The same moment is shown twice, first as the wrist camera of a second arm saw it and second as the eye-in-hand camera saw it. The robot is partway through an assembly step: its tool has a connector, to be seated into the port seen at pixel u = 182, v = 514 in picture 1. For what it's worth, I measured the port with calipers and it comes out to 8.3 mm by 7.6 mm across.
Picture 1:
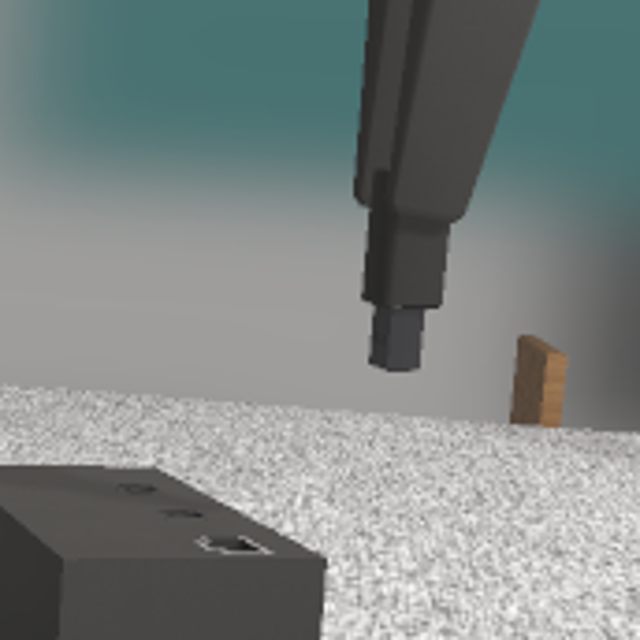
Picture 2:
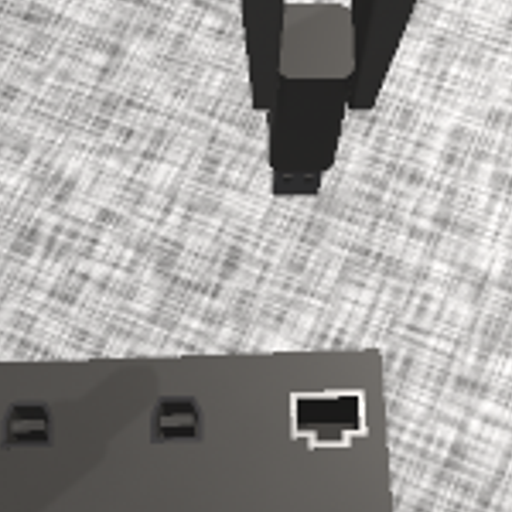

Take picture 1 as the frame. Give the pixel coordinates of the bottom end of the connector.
[395, 368]
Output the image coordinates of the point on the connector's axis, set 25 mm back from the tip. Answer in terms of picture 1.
[407, 234]
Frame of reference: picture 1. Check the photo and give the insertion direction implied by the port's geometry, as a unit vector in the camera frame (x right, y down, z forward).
[-0.06, 0.98, 0.16]
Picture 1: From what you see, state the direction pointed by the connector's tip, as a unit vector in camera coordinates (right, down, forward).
[-0.06, 0.97, 0.22]
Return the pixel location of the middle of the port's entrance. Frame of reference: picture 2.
[176, 419]
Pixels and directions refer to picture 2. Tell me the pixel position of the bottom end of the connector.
[294, 178]
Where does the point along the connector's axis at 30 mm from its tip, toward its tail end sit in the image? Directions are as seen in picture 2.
[310, 69]
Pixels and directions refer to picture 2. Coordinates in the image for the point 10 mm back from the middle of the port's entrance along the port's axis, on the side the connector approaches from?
[172, 400]
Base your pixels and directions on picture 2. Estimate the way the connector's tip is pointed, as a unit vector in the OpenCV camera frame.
[0.00, 0.30, 0.95]
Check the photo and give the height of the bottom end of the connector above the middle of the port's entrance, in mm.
33 mm
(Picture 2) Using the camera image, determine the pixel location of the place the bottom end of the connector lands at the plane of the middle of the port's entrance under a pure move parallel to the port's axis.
[291, 268]
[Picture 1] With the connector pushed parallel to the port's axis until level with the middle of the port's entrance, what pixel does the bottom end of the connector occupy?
[379, 539]
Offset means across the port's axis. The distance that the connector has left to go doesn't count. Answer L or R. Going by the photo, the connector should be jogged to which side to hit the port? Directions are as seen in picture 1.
L
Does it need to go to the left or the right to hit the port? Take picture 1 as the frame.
left
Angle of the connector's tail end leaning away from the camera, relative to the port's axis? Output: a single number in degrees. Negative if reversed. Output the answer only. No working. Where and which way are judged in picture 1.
-4
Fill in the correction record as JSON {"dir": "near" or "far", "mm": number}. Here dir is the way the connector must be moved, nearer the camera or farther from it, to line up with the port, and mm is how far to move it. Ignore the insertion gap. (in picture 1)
{"dir": "far", "mm": 9}
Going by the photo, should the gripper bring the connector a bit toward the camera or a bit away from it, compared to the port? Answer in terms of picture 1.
A bit away from the camera, 9 mm.
